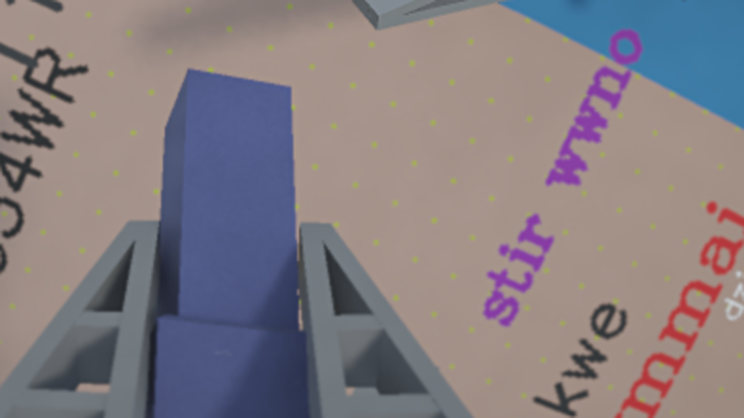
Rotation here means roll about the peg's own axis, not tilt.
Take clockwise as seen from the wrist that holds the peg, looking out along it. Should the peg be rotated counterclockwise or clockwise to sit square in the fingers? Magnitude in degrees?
Counterclockwise, 15°

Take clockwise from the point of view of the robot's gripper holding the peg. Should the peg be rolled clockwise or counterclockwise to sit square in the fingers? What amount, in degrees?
Counterclockwise, 15°

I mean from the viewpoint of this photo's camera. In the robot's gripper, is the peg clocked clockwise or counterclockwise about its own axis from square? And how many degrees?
Clockwise, 15°

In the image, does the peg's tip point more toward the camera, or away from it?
Away
